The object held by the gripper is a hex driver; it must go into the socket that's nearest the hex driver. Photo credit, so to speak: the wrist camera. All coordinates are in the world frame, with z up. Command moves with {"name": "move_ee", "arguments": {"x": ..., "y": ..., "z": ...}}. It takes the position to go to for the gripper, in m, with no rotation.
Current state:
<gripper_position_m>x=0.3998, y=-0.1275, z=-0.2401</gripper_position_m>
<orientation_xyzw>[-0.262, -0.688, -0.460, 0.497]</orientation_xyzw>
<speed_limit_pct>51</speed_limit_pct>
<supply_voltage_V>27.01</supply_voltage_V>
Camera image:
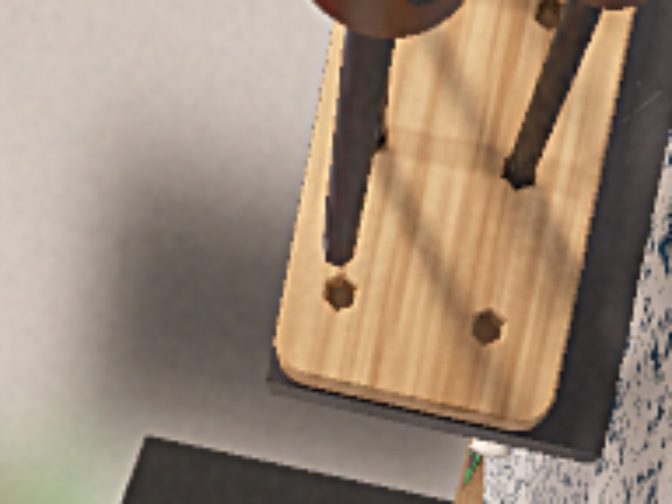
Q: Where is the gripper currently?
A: x=0.3998, y=-0.1275, z=-0.2401

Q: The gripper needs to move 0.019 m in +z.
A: {"name": "move_ee", "arguments": {"x": 0.3998, "y": -0.1275, "z": -0.2211}}
